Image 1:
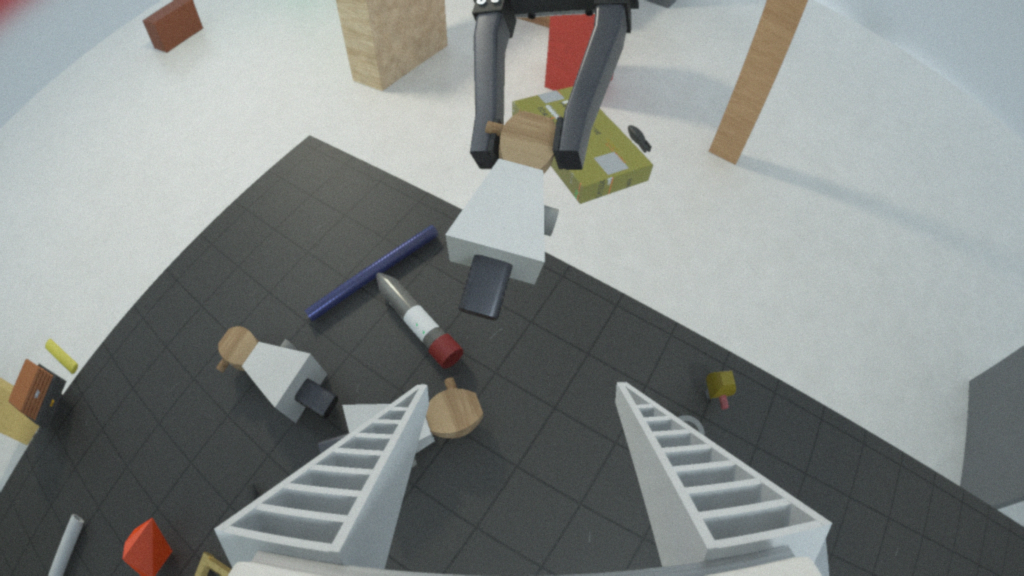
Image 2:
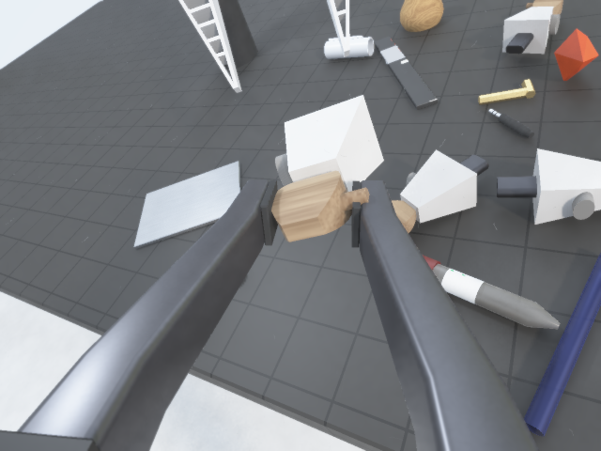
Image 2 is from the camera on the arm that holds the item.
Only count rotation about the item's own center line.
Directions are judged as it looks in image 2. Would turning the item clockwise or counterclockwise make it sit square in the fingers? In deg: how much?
Clockwise, 20°
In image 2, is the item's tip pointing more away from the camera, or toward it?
Away
